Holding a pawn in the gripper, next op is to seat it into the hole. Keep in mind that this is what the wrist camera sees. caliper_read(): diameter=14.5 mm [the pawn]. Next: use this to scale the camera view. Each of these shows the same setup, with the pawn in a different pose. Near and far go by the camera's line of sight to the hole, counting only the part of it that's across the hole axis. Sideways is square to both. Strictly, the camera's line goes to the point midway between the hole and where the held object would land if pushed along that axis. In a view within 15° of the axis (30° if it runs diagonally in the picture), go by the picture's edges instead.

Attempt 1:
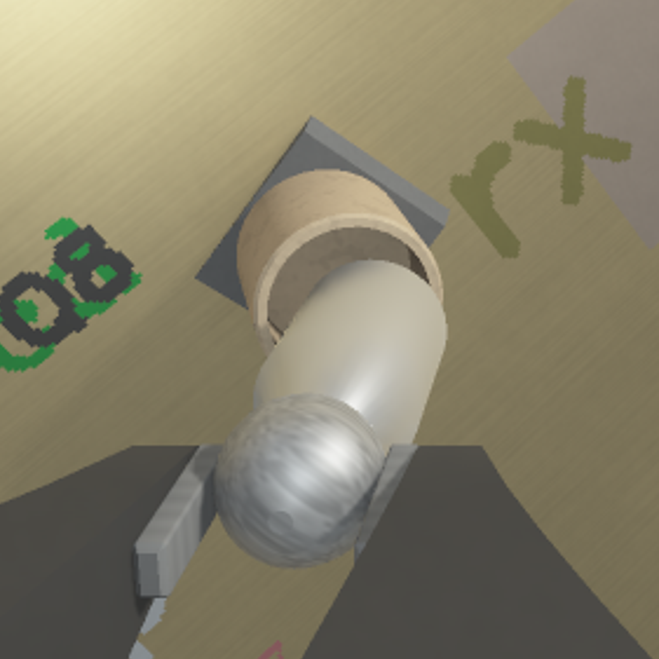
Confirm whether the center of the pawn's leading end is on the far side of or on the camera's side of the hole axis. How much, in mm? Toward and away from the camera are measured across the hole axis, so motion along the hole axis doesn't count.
Far side, 2.3 mm
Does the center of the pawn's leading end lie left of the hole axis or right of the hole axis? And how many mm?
Right, 1.0 mm
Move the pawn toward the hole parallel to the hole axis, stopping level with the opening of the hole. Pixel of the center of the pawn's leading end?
(370, 319)
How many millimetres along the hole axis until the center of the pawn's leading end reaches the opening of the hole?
2.5 mm

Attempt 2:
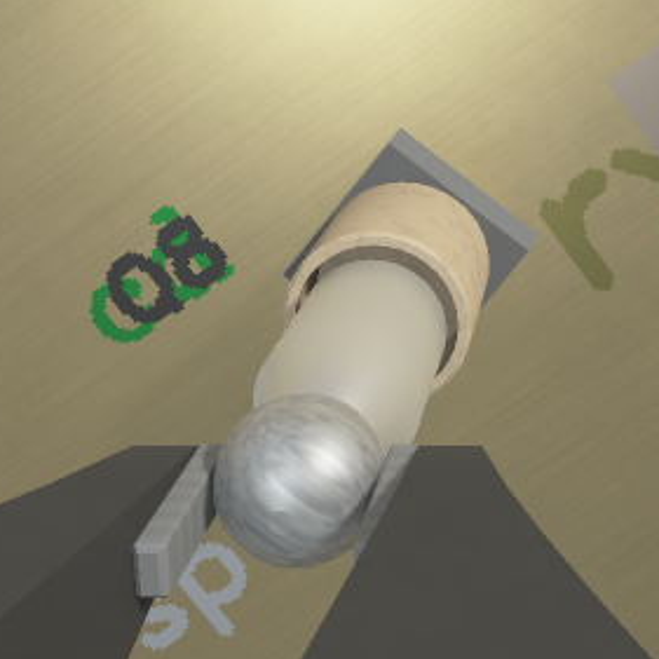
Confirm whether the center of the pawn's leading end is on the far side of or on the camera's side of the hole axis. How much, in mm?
0.0 mm
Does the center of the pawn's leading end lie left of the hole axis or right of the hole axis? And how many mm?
0.0 mm
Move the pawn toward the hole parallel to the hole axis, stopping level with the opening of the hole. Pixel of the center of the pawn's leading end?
(376, 323)
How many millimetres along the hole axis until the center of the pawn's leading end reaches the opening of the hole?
1.1 mm

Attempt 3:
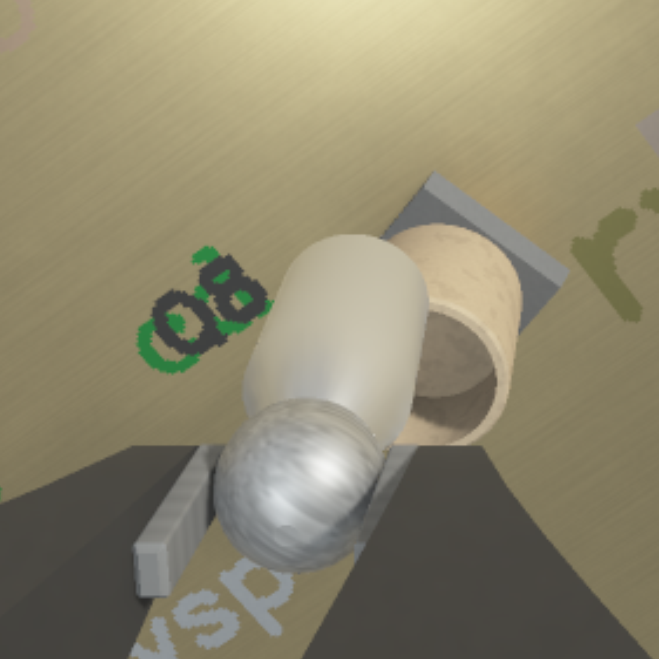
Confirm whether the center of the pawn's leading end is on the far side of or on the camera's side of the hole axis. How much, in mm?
Camera's side, 8.8 mm
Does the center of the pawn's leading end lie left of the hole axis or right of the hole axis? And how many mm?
Left, 8.6 mm
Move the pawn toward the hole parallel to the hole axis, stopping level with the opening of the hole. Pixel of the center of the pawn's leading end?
(362, 281)
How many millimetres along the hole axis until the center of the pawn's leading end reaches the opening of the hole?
3.9 mm
